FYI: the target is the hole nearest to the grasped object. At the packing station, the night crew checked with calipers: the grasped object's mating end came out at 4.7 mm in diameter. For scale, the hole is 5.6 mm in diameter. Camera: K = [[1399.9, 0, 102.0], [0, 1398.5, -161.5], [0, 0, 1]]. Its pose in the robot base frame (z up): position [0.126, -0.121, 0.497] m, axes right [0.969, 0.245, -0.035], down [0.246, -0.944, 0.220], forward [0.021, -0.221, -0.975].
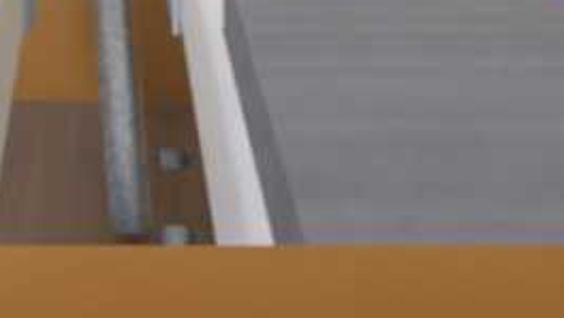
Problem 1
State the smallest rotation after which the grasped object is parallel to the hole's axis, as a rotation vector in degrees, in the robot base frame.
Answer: [0, 0, -5]
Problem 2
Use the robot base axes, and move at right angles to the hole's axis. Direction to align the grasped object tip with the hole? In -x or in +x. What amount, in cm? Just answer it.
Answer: +x, 0.48 cm
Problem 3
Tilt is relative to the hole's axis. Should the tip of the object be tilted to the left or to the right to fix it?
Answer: The tip should be tilted to the left.
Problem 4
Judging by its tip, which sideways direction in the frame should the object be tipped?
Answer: Left
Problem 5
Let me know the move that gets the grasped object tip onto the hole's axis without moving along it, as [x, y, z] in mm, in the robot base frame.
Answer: [4.8, 1.2, 0.0]
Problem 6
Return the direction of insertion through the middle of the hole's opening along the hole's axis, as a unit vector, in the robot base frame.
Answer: [0.23, -0.97, 0.00]
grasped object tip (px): (131, 226)
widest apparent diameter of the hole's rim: 49 px
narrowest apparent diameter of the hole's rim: 24 px
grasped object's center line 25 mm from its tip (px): (114, 19)
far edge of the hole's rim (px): (174, 225)
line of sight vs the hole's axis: 61°
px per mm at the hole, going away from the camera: 4.4
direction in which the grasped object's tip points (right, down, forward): [0.08, 0.97, 0.22]
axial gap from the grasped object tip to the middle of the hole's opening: 0.12 cm
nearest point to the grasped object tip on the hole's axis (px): (175, 227)
